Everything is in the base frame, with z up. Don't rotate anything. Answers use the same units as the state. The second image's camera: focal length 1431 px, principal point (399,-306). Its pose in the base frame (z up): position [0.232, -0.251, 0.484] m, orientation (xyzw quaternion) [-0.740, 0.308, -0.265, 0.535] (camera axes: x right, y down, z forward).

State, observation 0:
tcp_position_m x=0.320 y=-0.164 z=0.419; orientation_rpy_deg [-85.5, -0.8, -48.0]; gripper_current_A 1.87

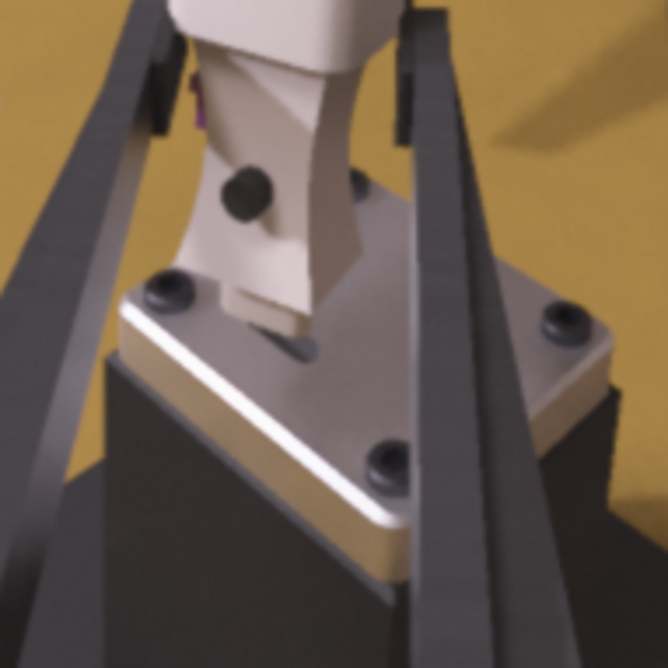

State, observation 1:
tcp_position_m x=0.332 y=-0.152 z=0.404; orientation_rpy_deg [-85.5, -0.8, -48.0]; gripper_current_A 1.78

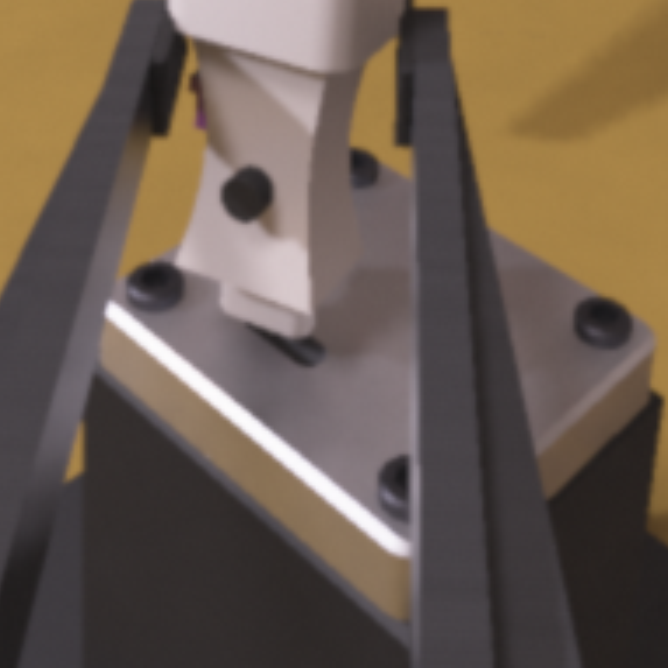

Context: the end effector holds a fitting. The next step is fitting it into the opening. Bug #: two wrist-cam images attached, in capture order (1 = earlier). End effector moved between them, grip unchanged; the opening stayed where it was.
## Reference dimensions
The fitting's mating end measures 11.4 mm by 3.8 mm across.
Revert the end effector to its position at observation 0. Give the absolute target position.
x=0.320 y=-0.164 z=0.419
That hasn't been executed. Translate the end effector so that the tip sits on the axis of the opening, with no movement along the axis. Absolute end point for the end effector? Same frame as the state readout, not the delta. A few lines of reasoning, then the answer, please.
Now at x=0.332 y=-0.152 z=0.404
Move by x=0.001 y=-0.001 z=0.000
x: 0.332 + 0.001 = 0.333
y: -0.152 - 0.001 = -0.153
z: 0.404 + 0.000 = 0.404
Answer: x=0.333 y=-0.153 z=0.404
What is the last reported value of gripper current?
1.78 A
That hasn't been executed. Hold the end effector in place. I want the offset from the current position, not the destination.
x=0.000 y=0.000 z=0.000
